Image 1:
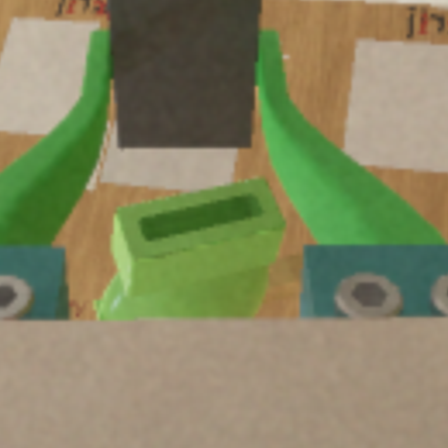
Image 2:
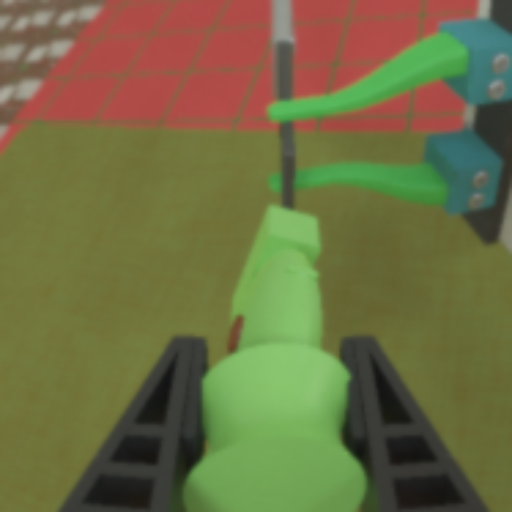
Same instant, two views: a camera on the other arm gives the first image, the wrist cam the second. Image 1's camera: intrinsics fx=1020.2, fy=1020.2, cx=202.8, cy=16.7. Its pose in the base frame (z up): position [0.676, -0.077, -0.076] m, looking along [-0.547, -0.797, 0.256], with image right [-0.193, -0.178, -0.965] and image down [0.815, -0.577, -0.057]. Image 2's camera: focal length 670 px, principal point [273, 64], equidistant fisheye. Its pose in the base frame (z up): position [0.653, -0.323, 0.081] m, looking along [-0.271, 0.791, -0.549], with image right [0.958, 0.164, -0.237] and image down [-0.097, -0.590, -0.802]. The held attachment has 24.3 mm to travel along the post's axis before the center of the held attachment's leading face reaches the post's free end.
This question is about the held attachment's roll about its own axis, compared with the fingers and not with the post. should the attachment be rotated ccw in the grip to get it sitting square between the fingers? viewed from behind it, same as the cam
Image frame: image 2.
yes
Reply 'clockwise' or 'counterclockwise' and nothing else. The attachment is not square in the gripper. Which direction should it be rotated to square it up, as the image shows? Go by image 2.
counterclockwise
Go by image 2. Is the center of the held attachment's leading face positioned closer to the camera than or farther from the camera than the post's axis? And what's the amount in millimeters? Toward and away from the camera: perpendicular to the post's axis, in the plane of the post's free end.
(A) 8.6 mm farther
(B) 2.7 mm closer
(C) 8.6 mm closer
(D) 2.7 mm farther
D
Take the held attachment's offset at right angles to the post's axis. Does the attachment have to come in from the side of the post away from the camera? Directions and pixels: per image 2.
Yes
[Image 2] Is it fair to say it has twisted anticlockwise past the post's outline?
No
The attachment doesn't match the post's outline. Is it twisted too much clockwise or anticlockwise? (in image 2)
clockwise
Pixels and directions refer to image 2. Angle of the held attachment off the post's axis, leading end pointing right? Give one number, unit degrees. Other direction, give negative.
0
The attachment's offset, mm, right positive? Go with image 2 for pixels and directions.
-3.9 mm
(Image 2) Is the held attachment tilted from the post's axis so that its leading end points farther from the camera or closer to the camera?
farther
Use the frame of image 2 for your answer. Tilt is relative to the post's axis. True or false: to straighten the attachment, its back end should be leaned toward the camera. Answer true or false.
false
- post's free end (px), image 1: [184, 143]
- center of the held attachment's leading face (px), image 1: [201, 216]
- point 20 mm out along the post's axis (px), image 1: [184, 220]
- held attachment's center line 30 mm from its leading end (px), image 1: [183, 307]
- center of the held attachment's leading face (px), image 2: [273, 260]
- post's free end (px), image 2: [288, 186]
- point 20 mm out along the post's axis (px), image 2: [290, 238]
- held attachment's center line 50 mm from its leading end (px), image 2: [273, 434]
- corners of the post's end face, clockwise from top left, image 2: [284, 155], [293, 154], [292, 216], [283, 216]
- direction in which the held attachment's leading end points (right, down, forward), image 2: [0.00, -0.33, 0.94]
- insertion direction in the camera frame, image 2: [0.00, -0.43, 0.90]
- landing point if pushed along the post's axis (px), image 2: [273, 195]
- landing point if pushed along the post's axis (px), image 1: [203, 123]
